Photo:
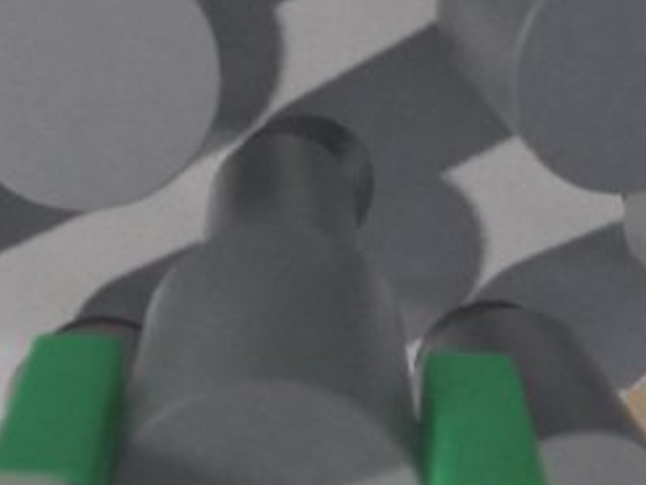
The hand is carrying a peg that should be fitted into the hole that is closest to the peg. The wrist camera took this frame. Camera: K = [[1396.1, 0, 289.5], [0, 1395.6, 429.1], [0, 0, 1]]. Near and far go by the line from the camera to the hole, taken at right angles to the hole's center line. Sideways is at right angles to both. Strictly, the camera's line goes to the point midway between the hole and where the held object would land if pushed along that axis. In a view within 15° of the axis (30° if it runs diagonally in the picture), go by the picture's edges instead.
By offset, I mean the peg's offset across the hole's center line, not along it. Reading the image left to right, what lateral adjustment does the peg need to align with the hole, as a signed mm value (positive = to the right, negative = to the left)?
+3.2 mm
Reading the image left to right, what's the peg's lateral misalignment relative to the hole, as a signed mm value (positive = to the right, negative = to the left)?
-3.2 mm
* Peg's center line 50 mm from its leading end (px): [273, 373]
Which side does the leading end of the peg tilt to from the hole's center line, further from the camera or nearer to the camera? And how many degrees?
Further, 4 degrees
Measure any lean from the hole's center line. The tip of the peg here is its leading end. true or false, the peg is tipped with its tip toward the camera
false
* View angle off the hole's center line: 22 degrees
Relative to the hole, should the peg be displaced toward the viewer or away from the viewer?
Away from the viewer
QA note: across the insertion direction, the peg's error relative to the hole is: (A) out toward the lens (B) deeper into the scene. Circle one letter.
A
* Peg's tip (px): [280, 205]
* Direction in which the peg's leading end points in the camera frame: [0.01, -0.49, 0.87]
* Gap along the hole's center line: 8.1 mm
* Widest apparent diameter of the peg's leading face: 146 px
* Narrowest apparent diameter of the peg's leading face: 138 px
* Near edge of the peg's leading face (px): [255, 138]
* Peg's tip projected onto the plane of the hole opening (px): [273, 184]
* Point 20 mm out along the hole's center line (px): [322, 243]
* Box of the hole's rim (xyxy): [224, 115, 374, 258]
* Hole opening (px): [299, 188]
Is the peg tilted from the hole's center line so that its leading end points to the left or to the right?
Right
